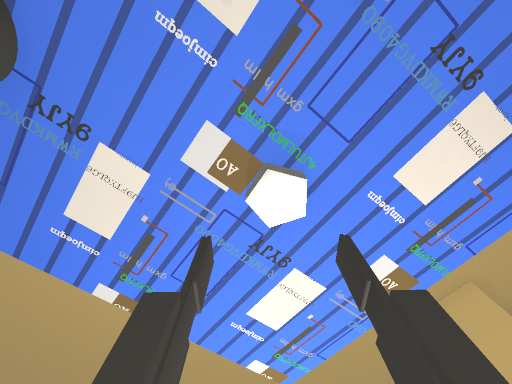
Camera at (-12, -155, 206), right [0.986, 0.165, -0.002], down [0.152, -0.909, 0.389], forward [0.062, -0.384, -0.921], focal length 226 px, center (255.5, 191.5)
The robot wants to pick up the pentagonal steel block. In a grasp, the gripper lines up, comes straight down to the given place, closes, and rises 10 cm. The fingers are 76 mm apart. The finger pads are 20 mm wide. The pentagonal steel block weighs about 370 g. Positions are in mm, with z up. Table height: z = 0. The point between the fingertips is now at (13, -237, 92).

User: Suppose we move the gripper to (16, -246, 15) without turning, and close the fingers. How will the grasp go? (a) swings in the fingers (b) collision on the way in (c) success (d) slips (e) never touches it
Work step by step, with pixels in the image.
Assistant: Open fingertips: (229, 206) and (310, 205)
Their height above the table: 15 mm
Way in: clear.
The fingers overlap it by 6 mm from their tips.
Width at the pads: 54 mm
Once gripped, the pads press on it about 20° from head-on.
Weight: about 370 g
Center of mass: (277, 194), 9 mm horizontally from the middle of where it's gripped
The pads can hold that.
Answer: c

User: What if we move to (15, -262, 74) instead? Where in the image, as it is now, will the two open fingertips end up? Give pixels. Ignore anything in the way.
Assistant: (216, 261) and (321, 260)

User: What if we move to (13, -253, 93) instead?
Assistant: (209, 269) and (329, 268)

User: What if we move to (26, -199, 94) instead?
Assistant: (241, 197) and (382, 195)

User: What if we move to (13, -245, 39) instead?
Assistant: (223, 217) and (313, 216)
